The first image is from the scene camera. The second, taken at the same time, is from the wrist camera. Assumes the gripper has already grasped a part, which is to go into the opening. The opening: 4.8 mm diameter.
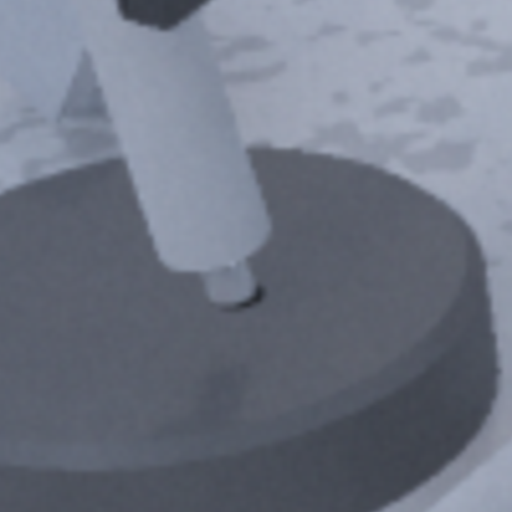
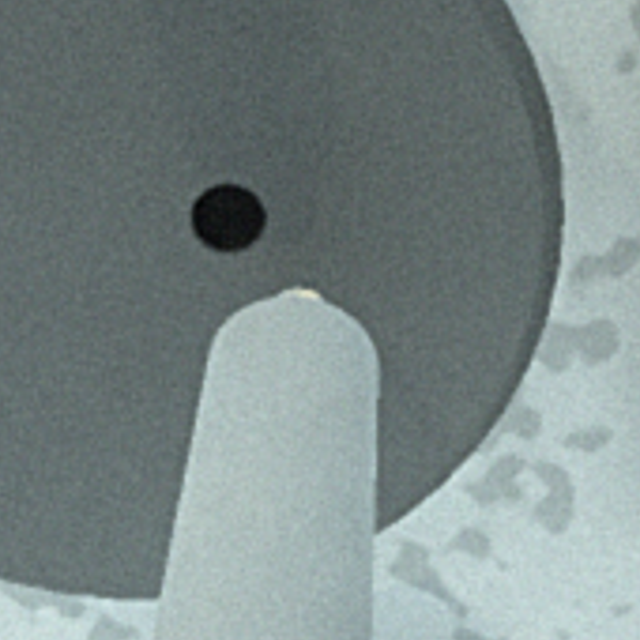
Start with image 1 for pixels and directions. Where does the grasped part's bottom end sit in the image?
x=232, y=293

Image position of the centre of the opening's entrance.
x=238, y=295

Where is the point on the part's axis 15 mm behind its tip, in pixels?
x=187, y=158

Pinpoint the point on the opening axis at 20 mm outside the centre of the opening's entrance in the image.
x=206, y=109

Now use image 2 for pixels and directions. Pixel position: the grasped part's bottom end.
x=299, y=314

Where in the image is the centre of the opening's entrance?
x=228, y=219

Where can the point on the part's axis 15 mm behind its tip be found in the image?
x=283, y=459

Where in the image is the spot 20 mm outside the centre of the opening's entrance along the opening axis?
x=210, y=360

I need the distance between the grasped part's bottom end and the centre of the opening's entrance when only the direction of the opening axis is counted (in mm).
4 mm

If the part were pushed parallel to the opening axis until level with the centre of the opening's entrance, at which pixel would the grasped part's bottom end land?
x=299, y=287

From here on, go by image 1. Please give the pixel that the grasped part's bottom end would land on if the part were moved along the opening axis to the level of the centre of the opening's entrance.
x=239, y=331

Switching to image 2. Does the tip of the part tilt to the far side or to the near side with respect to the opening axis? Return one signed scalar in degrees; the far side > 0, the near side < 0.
-7

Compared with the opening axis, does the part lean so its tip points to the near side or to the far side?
Near side

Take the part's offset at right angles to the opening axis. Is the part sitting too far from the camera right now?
Yes
